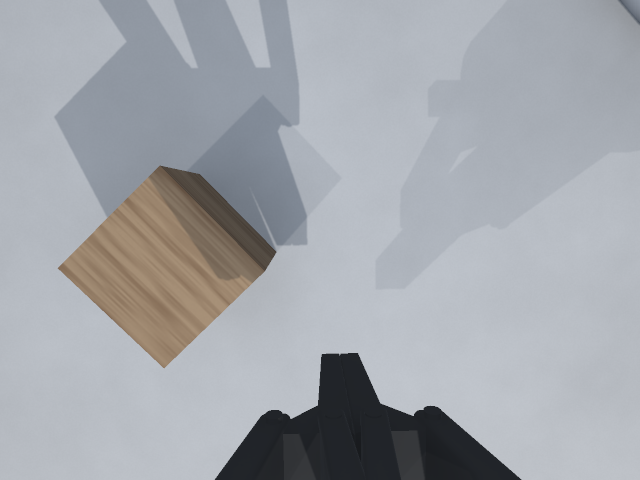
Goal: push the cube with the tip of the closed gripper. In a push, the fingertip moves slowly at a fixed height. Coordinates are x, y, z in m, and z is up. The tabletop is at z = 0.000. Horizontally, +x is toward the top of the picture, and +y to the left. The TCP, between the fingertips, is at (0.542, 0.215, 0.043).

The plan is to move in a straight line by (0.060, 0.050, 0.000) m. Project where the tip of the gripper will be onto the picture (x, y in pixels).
(199, 210)

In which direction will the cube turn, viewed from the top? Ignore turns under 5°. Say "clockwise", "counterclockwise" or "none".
counterclockwise

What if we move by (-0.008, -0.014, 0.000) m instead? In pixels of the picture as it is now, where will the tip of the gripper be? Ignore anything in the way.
(376, 391)
